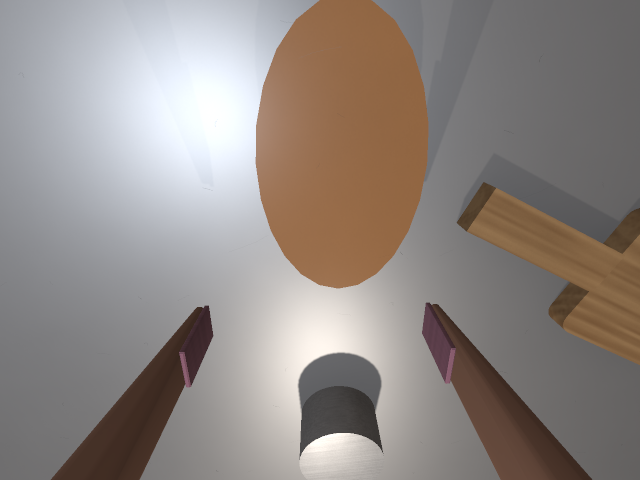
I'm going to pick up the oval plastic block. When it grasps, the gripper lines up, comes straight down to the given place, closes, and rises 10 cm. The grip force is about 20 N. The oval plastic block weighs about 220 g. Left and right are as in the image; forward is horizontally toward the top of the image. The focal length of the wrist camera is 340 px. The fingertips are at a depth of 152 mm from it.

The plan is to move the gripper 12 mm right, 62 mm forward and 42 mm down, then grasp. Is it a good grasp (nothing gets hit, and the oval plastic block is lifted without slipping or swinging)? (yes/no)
yes

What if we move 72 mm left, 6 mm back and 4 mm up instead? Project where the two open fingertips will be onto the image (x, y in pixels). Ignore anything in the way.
(45, 337) and (261, 335)

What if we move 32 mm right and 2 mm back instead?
(283, 323) and (493, 320)

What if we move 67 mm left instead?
(59, 321) and (273, 318)

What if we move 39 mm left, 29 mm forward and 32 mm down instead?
(145, 233) and (334, 231)

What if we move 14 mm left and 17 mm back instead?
(186, 350) and (390, 348)
